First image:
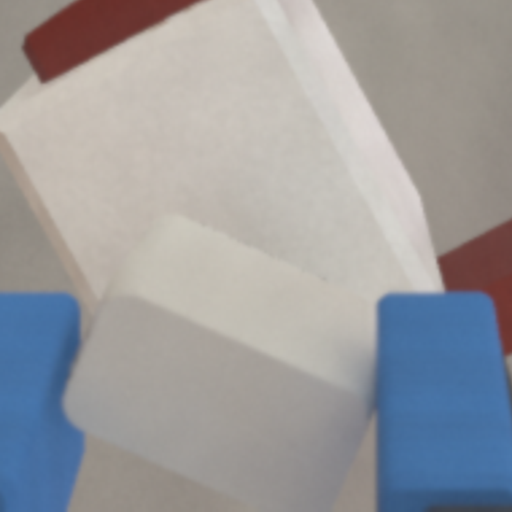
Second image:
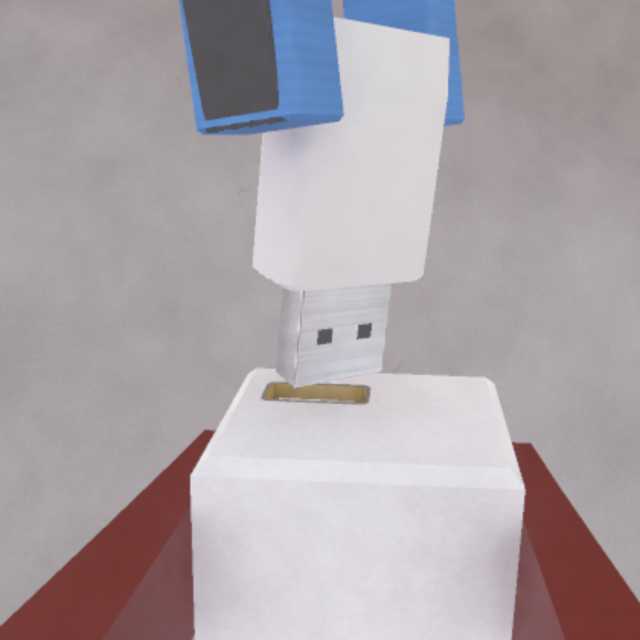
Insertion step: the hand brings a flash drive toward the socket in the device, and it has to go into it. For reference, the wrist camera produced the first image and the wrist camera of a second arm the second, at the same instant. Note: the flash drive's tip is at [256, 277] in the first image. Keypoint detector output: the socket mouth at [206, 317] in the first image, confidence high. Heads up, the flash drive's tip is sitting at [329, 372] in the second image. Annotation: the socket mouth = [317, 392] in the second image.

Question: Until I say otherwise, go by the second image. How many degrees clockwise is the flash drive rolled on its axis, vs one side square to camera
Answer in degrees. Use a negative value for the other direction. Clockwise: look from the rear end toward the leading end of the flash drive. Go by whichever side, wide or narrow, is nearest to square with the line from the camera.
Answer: -34
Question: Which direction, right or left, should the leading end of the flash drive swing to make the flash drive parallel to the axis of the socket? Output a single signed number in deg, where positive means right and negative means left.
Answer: 5
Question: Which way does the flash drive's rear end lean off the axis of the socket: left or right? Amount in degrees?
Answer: right, 5 deg
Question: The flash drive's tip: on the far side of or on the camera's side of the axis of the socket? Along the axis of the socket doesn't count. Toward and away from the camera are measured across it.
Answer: camera's side
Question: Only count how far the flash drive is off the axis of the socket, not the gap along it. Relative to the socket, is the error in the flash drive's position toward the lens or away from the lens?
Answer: Toward the lens
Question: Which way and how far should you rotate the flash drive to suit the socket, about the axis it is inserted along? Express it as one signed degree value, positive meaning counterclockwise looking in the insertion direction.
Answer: -37°
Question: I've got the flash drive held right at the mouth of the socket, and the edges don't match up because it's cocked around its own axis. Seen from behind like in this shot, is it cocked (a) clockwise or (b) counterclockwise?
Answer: b
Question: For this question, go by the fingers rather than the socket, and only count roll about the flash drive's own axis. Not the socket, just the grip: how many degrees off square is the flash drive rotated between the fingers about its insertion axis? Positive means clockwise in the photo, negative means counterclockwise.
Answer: 24°
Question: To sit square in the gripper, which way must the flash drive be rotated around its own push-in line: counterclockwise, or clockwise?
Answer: It must be rotated counterclockwise, by 24 degrees.
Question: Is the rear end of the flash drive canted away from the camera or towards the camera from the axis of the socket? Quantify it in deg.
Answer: towards, 1 deg
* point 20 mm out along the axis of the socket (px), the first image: [188, 399]
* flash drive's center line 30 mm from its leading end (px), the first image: [227, 371]
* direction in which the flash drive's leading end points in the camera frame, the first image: [0.00, 0.04, 1.00]
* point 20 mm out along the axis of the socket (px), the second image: [319, 239]
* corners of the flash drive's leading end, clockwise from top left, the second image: [274, 372], [361, 358], [382, 372], [293, 388]
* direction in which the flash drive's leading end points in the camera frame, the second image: [-0.13, 0.96, 0.24]
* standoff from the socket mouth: 5.5 mm
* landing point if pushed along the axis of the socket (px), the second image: [328, 415]
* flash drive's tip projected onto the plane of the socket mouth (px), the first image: [258, 260]
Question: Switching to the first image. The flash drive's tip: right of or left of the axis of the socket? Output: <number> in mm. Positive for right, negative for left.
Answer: 3.6
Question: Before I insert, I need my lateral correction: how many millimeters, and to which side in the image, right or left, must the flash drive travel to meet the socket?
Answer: 3.6 mm, left
